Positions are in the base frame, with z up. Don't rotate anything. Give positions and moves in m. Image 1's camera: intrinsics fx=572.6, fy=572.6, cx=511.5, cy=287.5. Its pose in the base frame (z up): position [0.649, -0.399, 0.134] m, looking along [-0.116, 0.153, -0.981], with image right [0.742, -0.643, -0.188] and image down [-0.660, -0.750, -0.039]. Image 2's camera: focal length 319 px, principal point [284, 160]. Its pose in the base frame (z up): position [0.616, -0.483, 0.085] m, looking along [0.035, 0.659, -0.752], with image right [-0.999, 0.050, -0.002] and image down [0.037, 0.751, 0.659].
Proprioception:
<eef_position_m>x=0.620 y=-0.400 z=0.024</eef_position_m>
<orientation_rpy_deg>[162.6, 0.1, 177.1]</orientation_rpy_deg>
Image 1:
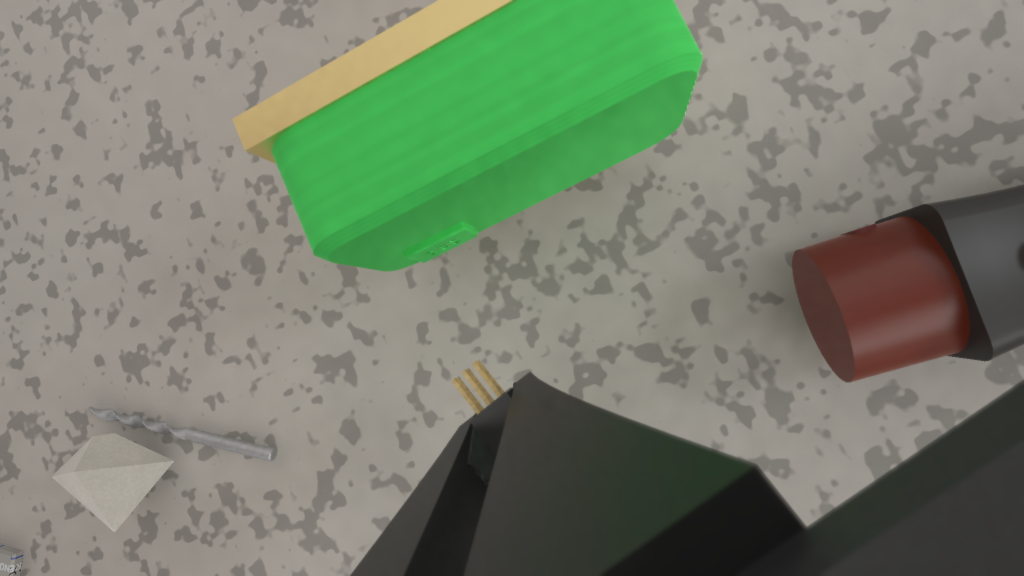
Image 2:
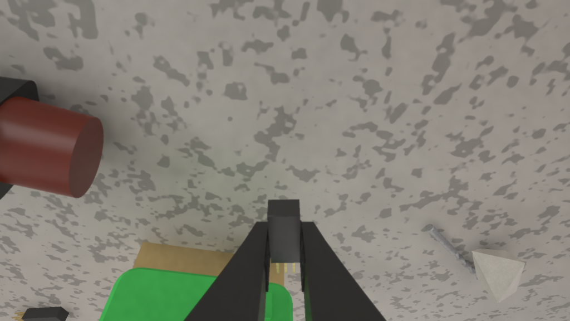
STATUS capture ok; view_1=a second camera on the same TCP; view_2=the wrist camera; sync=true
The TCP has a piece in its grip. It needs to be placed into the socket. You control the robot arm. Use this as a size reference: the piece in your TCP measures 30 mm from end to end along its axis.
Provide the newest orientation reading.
[162.6, 0.1, 177.1]
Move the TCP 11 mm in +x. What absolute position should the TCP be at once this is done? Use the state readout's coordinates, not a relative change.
x=0.631 y=-0.400 z=0.024
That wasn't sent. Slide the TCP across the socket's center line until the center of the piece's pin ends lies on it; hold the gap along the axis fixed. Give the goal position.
x=0.626 y=-0.402 z=0.026
